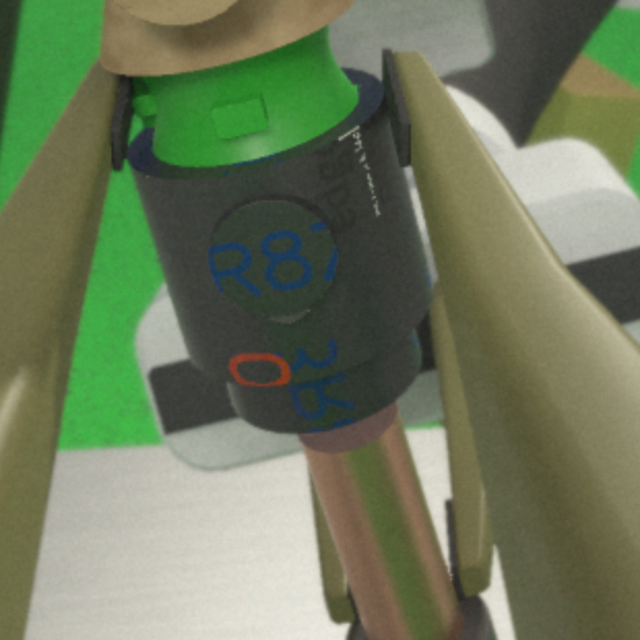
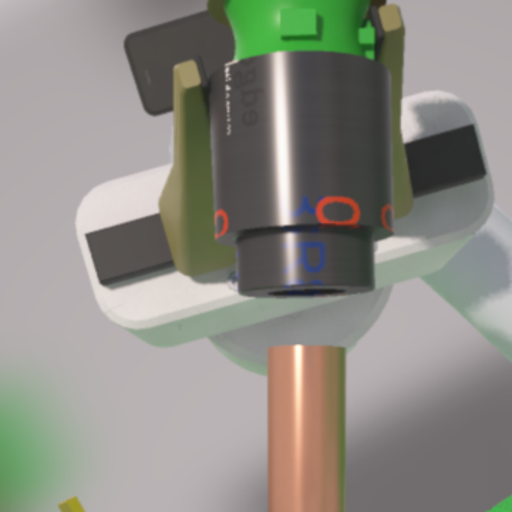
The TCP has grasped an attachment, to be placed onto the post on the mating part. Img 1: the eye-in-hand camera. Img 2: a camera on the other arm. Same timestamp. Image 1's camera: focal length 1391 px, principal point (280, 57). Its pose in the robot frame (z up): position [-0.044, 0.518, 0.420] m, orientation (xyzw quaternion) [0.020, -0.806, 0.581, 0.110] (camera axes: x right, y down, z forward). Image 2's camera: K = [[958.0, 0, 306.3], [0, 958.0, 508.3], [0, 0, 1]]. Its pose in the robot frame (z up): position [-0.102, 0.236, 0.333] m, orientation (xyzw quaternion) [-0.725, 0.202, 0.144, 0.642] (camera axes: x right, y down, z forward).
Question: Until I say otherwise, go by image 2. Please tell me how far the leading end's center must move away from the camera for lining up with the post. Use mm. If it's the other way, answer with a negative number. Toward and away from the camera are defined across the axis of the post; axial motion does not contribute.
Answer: -4.5
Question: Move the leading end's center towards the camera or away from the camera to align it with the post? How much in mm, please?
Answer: Towards, 4.5 mm
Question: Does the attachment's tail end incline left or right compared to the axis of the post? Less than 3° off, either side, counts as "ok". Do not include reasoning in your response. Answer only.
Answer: ok
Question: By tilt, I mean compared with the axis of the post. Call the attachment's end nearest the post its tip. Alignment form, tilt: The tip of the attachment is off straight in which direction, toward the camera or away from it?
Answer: The tip is off straight by 3° away from the camera.
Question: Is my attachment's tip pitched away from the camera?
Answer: Yes.
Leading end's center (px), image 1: (327, 377)
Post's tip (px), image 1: (346, 418)
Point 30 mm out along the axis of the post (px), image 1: (272, 192)
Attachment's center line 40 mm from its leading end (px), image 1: (232, 40)
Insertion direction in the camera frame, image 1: [0.28, 0.90, 0.34]
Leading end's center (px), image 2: (306, 292)
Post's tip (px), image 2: (306, 348)
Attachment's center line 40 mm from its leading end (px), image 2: (297, 19)
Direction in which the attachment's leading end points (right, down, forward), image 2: [0.03, 0.99, 0.14]
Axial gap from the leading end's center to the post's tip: 8.9 mm
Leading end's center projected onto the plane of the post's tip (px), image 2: (306, 350)
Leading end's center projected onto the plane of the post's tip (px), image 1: (348, 442)
